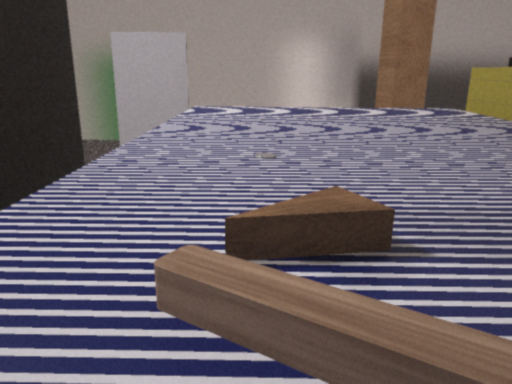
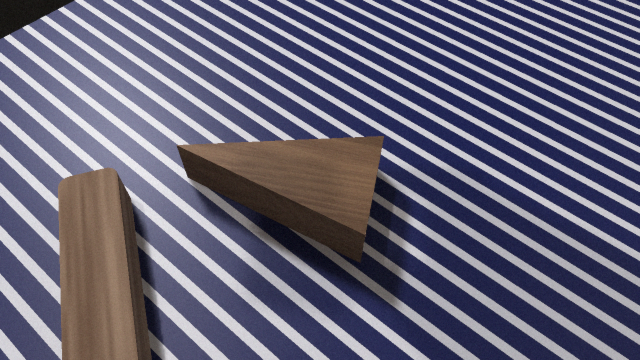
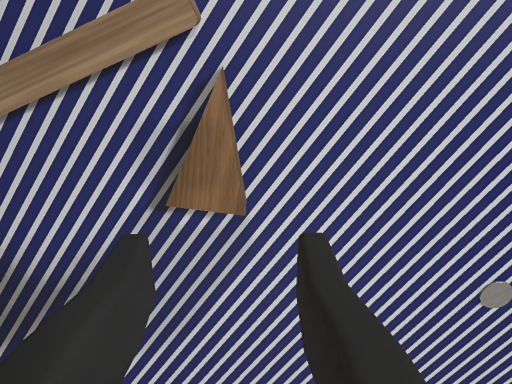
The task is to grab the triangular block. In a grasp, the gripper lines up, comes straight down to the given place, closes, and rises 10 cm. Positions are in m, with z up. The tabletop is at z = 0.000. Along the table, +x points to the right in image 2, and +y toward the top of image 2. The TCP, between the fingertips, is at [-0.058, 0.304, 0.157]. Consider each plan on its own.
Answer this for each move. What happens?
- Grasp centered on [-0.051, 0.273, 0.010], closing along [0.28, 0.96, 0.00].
A finger hits the triangular block on the way in.
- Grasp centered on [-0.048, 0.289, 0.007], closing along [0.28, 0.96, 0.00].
It's held firmly, and lifts cleanly.
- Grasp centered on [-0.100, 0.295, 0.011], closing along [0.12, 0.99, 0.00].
A finger hits the hammer on the way in.
